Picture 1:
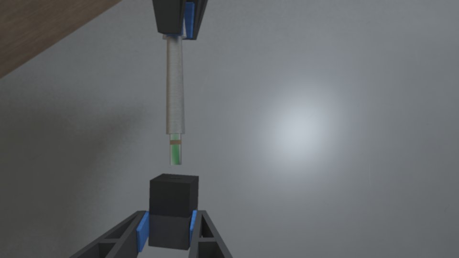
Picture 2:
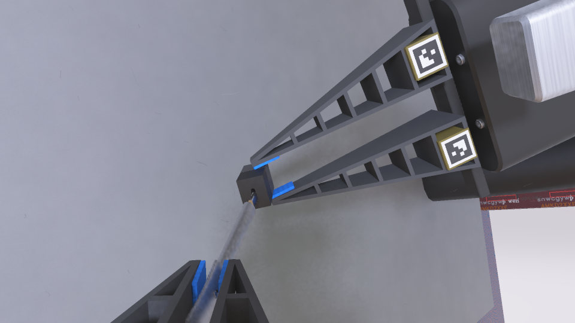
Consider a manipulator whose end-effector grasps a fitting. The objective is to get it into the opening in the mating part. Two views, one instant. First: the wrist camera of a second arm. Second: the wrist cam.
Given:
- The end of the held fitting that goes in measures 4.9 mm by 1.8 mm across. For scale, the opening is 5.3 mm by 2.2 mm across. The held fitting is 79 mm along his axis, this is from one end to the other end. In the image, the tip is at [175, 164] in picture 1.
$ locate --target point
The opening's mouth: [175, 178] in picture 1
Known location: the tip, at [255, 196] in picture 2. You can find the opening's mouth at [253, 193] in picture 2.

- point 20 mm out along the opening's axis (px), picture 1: [176, 130]
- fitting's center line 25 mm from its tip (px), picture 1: [175, 104]
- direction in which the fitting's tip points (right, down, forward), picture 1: [0.03, 1.00, -0.09]
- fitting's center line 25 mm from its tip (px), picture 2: [242, 224]
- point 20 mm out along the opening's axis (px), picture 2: [248, 210]
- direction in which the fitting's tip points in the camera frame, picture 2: [0.13, -0.38, 0.92]
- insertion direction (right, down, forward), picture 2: [0.02, -0.27, 0.96]
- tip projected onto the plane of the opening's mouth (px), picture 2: [256, 191]
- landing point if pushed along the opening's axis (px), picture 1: [175, 179]
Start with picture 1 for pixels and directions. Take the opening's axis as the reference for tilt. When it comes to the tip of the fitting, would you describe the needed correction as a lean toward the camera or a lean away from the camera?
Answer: Away
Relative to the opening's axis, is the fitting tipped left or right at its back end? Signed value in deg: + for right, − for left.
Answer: -2
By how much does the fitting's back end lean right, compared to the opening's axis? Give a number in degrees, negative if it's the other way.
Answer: -2
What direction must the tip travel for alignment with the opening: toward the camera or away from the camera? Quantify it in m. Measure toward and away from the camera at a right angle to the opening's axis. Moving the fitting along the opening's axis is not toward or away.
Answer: 0.002 m away
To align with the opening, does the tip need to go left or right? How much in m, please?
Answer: 0.000 m
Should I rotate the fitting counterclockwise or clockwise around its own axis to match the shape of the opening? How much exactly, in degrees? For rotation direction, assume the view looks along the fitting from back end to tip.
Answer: 1° clockwise
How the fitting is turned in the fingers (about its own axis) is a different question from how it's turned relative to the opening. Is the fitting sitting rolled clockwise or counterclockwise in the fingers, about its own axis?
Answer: counterclockwise
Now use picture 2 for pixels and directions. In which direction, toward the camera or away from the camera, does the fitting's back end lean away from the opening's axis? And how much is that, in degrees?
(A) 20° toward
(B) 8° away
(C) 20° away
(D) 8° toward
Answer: B
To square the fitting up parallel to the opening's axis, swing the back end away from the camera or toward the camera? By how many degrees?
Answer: 8° toward
